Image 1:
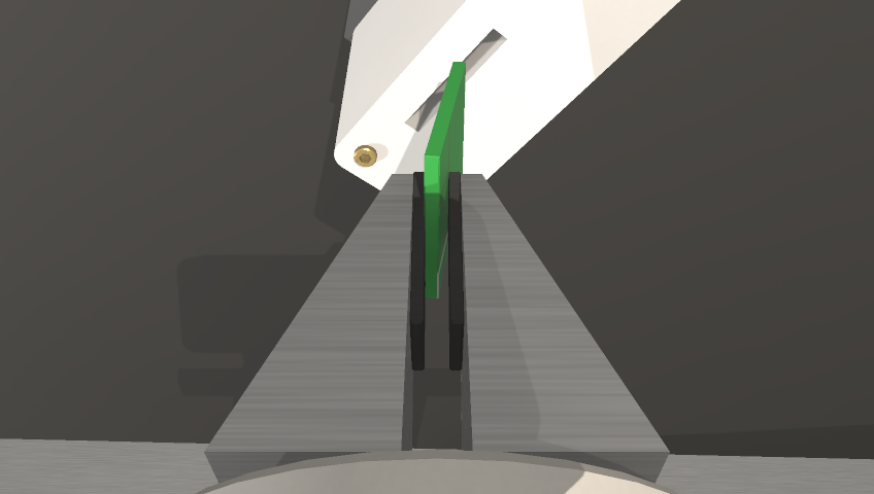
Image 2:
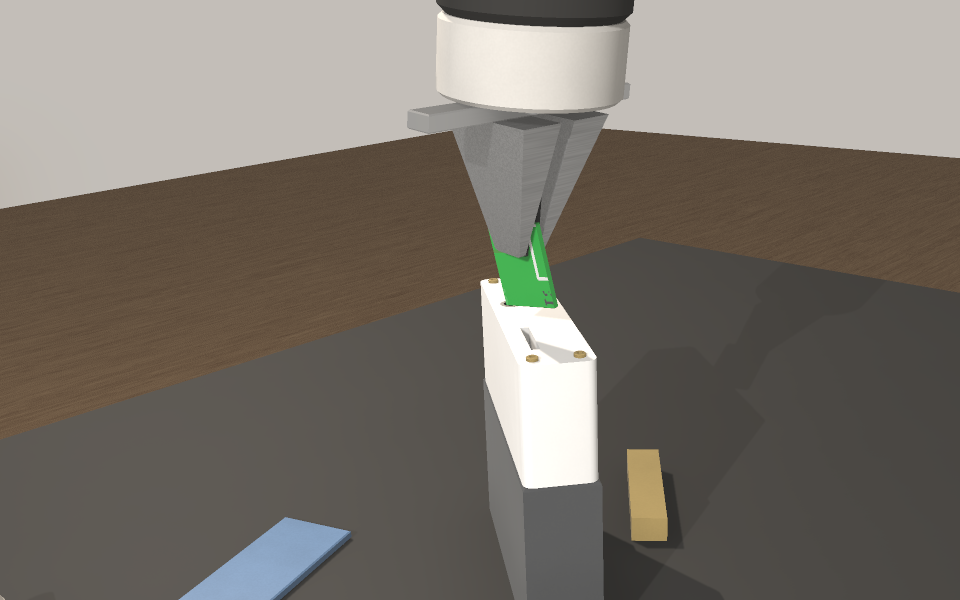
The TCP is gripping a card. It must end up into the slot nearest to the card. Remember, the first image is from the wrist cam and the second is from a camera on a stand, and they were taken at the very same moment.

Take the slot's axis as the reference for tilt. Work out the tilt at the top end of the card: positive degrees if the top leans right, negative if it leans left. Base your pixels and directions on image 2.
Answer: -11°
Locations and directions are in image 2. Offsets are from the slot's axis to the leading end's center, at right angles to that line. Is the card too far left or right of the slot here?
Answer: right
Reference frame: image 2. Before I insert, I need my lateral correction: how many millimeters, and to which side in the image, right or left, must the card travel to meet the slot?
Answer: 1.2 mm, left
